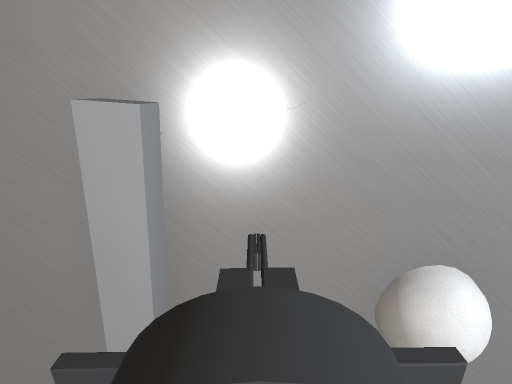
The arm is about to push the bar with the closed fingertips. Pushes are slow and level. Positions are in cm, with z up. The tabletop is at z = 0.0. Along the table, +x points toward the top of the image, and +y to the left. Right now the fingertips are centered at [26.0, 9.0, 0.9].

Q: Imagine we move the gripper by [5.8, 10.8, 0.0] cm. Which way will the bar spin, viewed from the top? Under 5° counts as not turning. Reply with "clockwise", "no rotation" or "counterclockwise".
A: counterclockwise
